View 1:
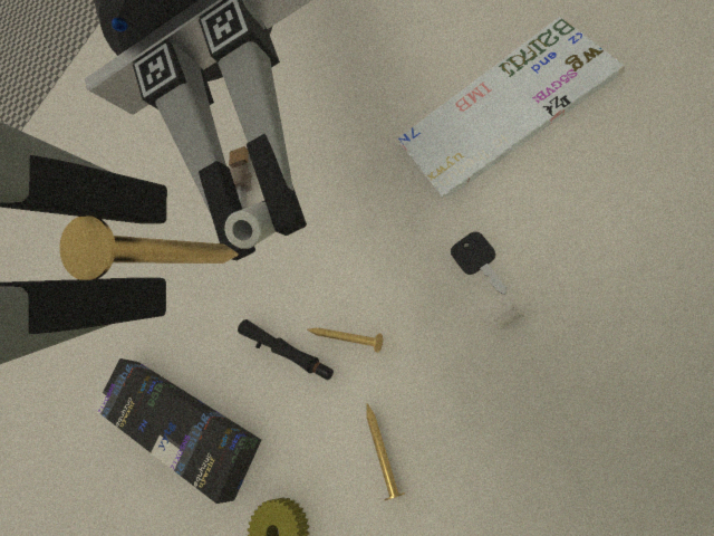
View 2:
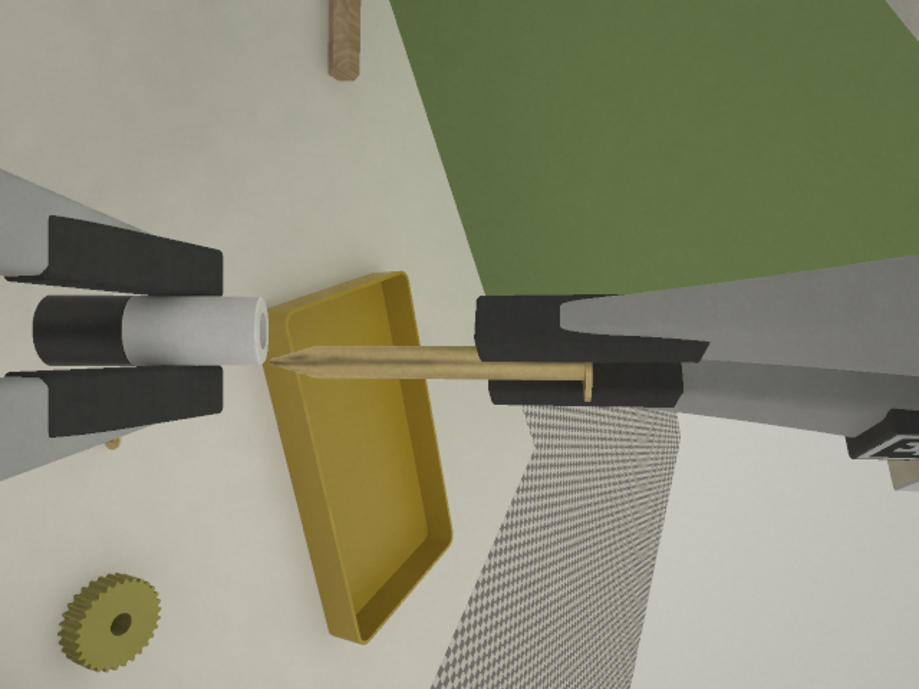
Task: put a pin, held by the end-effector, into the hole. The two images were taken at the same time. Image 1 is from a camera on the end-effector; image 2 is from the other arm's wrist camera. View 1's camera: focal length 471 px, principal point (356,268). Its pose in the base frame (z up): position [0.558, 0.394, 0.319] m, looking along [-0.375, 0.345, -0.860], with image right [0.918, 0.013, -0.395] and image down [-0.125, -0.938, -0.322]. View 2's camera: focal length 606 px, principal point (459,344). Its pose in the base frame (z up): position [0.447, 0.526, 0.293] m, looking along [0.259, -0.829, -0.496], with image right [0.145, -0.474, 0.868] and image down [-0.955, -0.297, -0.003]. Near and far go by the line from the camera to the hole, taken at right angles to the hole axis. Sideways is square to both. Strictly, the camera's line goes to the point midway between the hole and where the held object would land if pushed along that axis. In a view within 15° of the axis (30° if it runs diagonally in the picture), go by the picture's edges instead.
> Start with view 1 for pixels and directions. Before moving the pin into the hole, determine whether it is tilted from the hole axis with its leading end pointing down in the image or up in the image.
down
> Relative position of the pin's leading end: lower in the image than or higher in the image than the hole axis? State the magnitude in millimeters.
lower, 6 mm
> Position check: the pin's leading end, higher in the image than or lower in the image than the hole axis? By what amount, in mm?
lower, 6 mm
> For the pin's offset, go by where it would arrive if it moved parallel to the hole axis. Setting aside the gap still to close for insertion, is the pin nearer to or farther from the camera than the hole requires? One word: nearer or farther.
farther
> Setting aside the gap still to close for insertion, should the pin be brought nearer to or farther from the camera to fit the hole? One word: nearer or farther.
nearer
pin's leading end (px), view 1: (237,254)
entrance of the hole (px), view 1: (242,230)
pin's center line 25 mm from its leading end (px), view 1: (187,252)
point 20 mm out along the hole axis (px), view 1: (213,245)
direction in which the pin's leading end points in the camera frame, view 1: [0.28, -0.01, 0.96]
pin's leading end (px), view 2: (270,361)
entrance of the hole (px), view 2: (263,331)
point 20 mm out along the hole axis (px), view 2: (379,331)
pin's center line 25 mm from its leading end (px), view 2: (403,362)
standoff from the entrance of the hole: 0 mm
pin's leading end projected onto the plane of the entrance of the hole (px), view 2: (268,361)
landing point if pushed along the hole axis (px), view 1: (237,254)
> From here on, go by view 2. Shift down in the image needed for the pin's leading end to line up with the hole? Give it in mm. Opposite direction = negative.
-5
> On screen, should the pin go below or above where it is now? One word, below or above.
above
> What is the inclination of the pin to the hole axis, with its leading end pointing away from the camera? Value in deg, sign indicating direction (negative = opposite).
17.1
